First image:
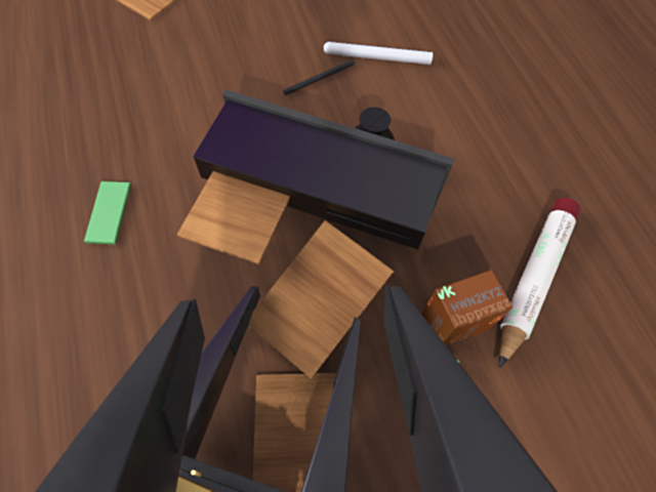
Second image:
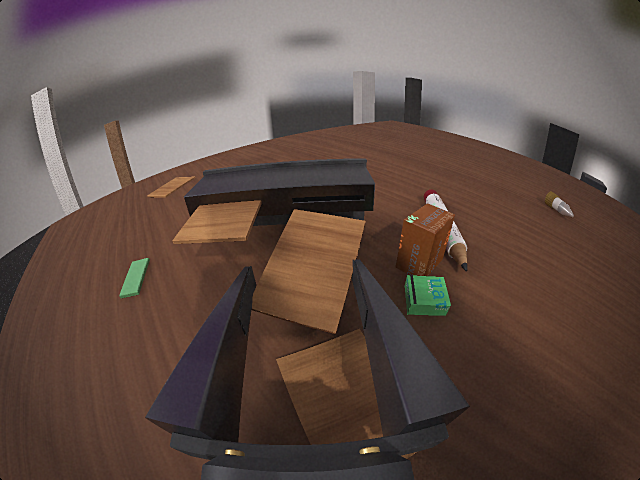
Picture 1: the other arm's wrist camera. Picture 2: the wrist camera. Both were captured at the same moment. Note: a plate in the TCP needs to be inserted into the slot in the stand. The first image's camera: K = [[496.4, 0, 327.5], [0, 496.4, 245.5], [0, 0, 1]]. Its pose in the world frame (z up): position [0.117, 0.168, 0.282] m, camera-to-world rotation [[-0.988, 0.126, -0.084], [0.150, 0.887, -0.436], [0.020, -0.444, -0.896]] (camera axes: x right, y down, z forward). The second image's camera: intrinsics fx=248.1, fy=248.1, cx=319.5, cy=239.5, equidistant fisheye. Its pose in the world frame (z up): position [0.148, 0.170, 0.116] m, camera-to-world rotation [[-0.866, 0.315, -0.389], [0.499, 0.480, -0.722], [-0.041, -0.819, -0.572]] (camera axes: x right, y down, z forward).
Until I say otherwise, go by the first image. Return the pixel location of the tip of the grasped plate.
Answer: (358, 245)
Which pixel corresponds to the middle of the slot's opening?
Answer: (367, 223)
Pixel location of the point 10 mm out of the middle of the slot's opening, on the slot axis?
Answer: (361, 239)
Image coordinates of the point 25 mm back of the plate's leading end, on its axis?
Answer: (330, 281)
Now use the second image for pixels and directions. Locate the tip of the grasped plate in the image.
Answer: (328, 215)
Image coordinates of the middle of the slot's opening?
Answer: (328, 198)
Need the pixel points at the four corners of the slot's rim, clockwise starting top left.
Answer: (292, 198), (364, 195), (364, 199), (293, 202)
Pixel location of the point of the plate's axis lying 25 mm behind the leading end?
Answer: (317, 246)
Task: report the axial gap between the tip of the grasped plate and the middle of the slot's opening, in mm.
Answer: 10.8
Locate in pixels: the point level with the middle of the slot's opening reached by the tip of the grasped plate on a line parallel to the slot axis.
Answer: (328, 208)
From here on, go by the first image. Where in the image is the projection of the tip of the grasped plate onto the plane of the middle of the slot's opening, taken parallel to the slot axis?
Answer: (365, 229)
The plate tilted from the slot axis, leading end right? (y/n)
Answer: Yes
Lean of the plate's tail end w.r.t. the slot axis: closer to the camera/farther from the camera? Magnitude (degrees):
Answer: 19 degrees farther
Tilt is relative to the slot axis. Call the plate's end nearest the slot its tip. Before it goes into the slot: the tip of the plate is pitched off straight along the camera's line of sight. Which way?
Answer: Toward the lens
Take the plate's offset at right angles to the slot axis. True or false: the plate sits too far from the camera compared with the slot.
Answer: True
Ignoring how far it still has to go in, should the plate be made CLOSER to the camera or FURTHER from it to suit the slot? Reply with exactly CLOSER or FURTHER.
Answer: CLOSER
